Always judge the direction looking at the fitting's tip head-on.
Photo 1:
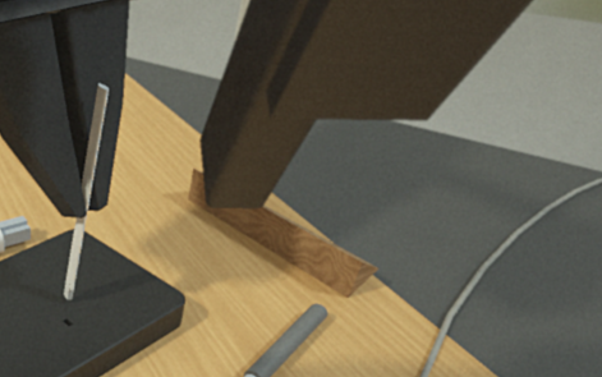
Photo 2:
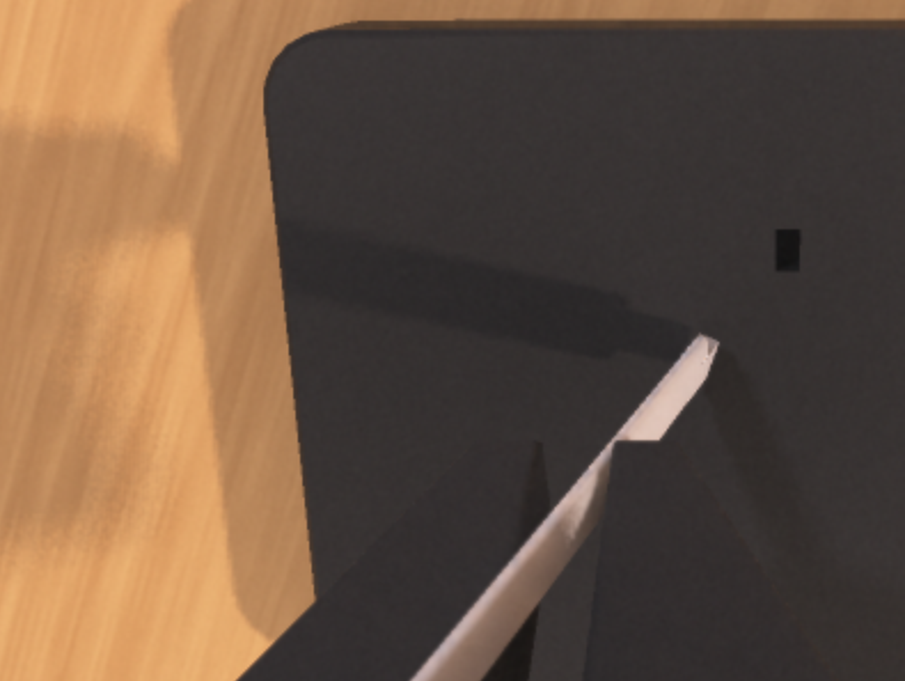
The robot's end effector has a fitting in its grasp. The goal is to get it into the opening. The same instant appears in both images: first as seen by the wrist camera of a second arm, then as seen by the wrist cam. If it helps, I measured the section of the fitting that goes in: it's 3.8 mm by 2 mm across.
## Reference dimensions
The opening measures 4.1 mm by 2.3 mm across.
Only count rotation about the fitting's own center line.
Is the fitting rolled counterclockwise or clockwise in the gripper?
counterclockwise
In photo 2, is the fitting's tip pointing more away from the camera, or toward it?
away
